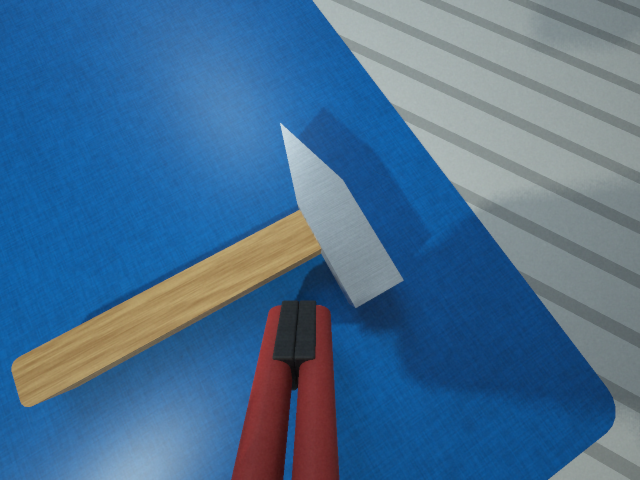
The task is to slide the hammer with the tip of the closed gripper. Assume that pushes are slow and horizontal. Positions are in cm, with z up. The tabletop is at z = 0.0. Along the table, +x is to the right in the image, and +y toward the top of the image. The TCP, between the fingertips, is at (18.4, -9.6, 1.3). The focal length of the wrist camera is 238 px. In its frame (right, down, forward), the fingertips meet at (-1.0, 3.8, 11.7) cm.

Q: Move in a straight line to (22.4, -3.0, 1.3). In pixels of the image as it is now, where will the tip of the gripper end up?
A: (376, 190)

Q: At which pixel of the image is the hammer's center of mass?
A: (321, 232)

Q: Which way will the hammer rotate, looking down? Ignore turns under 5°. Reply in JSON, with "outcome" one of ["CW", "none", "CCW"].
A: {"outcome": "CCW"}
